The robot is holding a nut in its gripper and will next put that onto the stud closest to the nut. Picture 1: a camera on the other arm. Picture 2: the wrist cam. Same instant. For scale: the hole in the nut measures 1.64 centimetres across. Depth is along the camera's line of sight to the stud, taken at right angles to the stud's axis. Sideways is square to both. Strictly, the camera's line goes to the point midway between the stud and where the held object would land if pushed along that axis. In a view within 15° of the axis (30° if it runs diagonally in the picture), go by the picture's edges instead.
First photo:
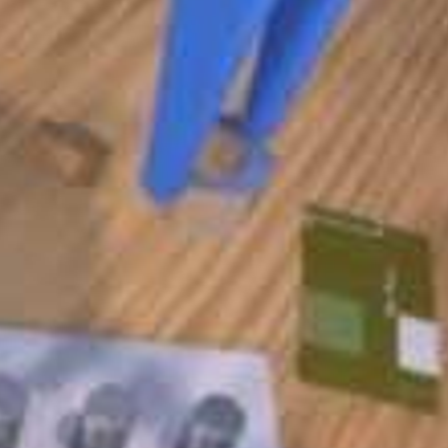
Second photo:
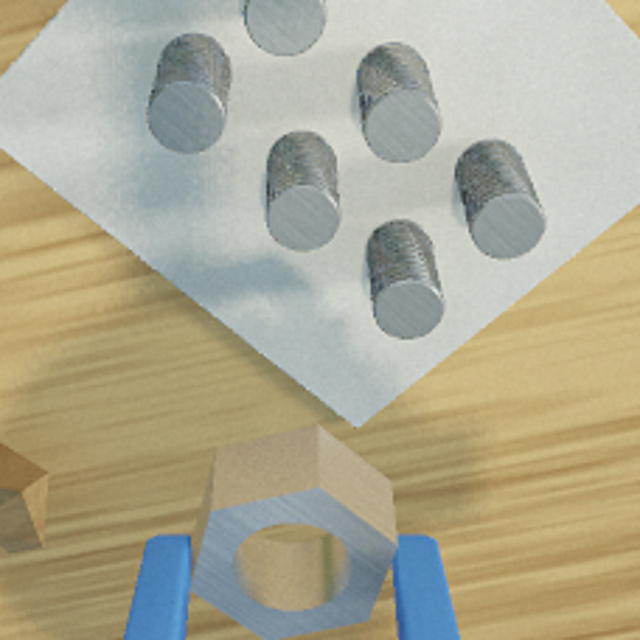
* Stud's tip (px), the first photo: (114, 404)
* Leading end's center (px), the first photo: (198, 191)
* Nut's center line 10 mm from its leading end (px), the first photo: (209, 161)
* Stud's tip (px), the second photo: (302, 219)
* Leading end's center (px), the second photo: (292, 501)
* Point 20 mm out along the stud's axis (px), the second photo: (303, 268)
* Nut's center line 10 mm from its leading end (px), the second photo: (292, 549)
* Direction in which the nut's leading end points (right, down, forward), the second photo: [0.00, -0.55, 0.84]
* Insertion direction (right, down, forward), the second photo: [0.00, -0.55, 0.84]
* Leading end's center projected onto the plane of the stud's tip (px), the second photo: (292, 220)
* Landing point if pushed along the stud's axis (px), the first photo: (119, 400)
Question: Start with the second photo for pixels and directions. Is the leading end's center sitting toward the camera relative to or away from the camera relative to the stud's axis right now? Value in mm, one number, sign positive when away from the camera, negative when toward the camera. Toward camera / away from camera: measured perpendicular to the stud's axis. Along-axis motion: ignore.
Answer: 0
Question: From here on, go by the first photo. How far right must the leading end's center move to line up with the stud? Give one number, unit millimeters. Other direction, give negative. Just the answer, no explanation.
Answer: -1
